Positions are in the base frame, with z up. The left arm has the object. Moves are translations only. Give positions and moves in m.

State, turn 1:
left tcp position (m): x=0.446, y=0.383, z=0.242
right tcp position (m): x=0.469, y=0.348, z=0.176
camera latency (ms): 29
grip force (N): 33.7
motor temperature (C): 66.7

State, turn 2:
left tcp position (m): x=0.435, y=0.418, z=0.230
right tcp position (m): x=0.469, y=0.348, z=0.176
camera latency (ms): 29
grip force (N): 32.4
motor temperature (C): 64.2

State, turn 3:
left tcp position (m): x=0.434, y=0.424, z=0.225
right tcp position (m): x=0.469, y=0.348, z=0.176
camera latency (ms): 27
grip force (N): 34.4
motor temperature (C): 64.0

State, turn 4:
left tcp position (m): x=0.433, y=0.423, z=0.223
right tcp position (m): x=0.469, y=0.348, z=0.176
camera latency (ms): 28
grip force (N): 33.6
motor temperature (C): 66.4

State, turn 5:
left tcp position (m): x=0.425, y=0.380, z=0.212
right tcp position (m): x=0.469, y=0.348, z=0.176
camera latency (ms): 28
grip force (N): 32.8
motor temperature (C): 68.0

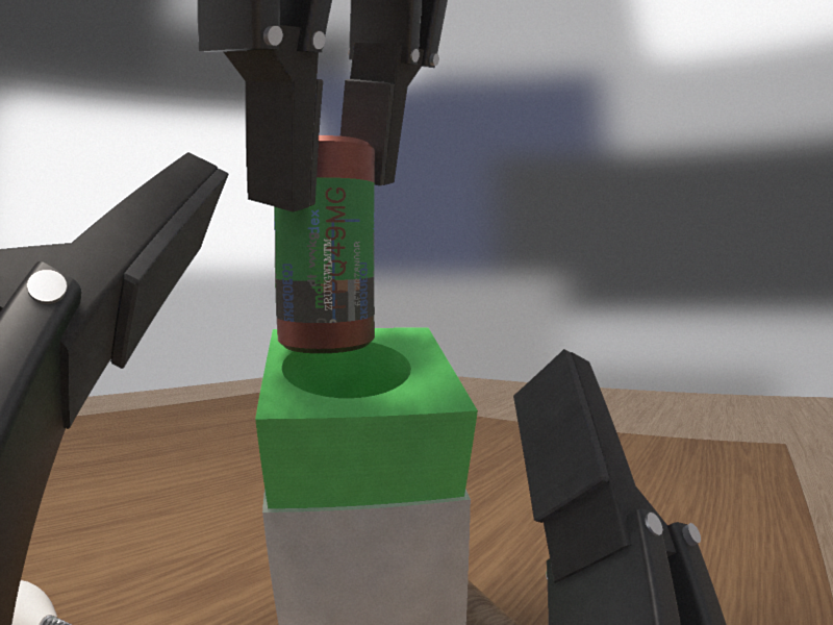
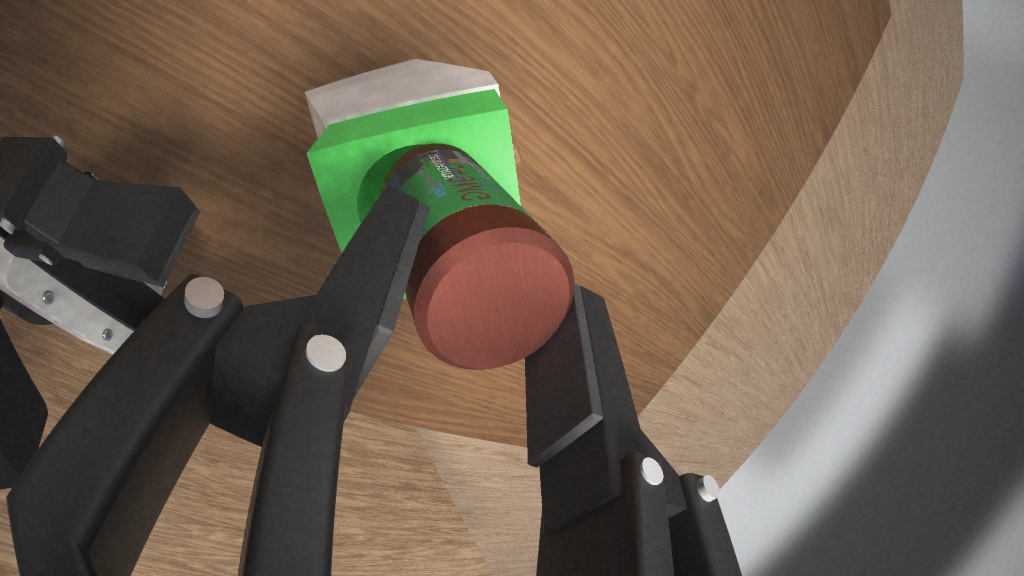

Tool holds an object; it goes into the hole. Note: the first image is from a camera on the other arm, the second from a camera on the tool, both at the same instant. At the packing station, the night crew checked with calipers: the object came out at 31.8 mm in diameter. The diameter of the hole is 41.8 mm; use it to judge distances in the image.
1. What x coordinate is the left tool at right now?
0.425 m
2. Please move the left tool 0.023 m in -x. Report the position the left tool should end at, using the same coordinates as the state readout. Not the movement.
x=0.402, y=0.380, z=0.212
